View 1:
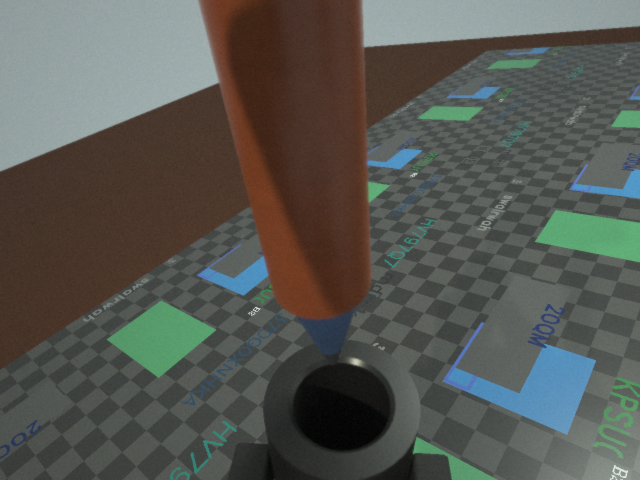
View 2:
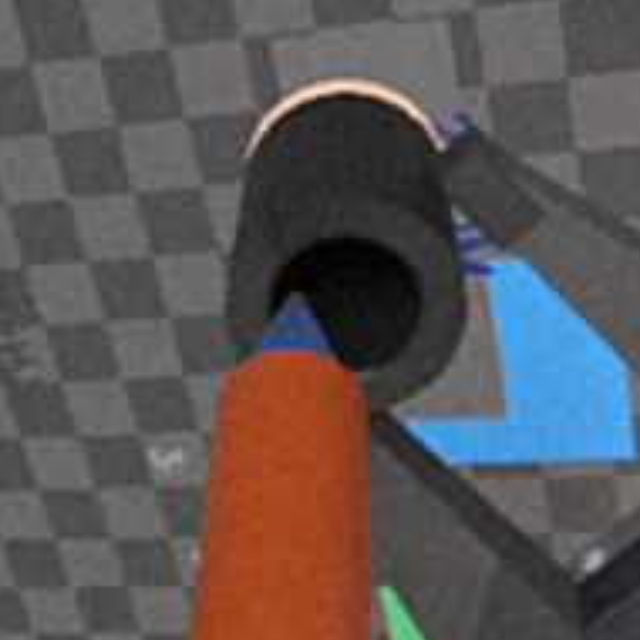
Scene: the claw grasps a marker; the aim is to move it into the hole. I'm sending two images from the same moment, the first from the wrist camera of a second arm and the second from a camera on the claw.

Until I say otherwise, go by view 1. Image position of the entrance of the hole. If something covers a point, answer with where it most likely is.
[341, 400]
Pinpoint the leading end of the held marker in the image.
[332, 361]
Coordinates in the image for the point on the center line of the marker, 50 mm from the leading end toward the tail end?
[304, 161]
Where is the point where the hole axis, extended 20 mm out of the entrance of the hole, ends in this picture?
[342, 337]
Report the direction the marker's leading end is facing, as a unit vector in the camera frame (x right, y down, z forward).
[0.08, 0.74, 0.67]
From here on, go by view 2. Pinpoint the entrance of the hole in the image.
[345, 309]
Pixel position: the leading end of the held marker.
[296, 299]
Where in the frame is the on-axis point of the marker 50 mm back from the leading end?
[284, 549]
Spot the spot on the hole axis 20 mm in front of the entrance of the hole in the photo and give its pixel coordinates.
[345, 380]
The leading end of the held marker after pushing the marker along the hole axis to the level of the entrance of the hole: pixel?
[296, 287]
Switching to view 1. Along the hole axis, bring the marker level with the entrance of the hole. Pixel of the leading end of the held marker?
[333, 372]
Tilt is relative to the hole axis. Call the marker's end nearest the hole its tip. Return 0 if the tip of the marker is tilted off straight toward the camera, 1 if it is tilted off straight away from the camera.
1
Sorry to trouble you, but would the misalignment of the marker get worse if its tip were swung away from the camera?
Yes
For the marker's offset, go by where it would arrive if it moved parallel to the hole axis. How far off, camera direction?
7.0 mm too far from the camera.
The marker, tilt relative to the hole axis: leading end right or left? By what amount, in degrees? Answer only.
right, 4 deg
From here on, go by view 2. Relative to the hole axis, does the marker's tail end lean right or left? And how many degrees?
0 deg
